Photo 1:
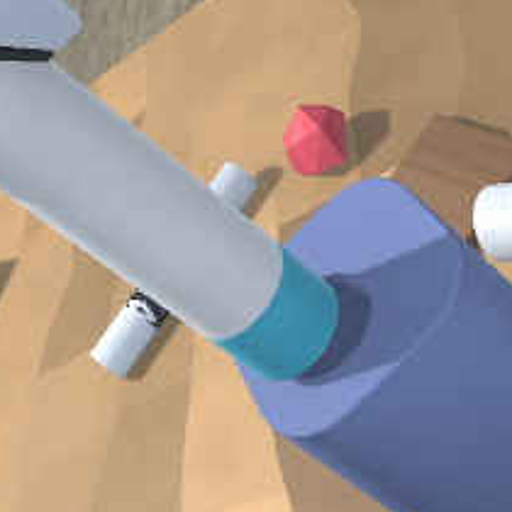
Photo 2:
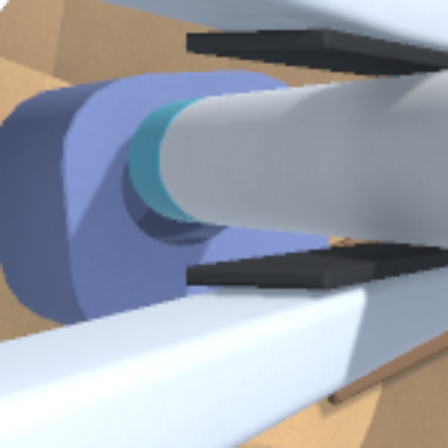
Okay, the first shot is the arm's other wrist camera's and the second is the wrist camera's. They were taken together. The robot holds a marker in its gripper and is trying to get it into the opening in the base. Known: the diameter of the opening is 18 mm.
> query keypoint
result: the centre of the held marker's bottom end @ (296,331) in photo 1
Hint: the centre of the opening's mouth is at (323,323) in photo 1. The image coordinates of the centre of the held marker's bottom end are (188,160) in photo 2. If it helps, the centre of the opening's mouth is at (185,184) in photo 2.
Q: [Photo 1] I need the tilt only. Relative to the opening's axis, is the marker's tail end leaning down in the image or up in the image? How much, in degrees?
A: 0 degrees
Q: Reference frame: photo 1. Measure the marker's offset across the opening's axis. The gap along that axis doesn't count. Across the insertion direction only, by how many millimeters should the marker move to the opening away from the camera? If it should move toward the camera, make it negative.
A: -0.7 mm
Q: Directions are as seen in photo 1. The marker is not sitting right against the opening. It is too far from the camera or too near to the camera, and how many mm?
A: Too far from the camera, by 0.7 mm.
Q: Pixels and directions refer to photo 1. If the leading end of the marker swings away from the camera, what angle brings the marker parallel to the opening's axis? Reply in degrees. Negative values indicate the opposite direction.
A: 0
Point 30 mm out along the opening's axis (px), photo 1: (191,220)
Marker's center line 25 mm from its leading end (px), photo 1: (185,246)
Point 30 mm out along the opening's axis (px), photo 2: (268,187)
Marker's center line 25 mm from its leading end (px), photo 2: (257,160)
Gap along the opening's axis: 2.8 mm
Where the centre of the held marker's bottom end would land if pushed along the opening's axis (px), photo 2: (182,160)
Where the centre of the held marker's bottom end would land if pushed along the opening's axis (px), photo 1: (308,340)
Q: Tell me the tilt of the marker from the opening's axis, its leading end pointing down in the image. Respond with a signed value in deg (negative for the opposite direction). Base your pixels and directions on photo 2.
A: 0
